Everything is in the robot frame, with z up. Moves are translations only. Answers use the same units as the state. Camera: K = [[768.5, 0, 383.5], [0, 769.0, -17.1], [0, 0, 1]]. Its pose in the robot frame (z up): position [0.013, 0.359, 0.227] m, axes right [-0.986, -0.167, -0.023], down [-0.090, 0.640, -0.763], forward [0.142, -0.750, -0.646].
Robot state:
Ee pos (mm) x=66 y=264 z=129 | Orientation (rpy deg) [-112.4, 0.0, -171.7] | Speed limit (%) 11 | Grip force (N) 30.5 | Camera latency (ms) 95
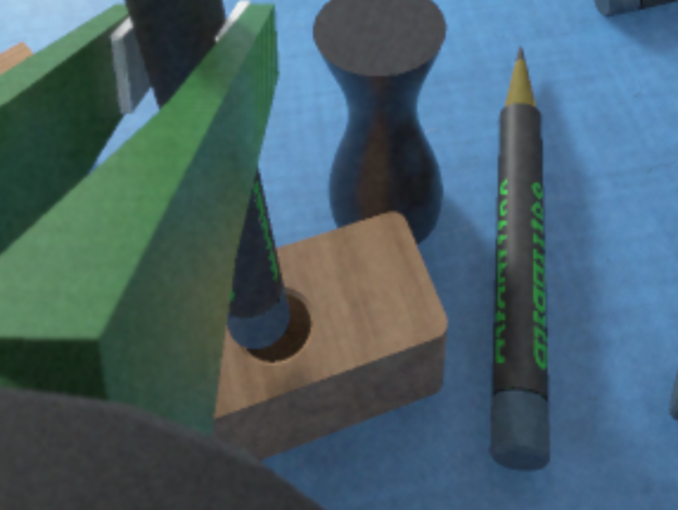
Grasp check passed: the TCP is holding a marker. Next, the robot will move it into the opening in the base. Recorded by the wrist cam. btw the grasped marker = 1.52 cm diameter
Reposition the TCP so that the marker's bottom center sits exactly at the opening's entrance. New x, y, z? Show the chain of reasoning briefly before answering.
Now at x=66 y=264 z=129
Move by x=-2 y=-3 z=-8
x: 66 - 2 = 64
y: 264 - 3 = 261
z: 129 - 8 = 121
Final answer: x=64 y=261 z=121
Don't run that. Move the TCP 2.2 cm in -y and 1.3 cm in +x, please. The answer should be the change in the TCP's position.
x=13 y=-22 z=0
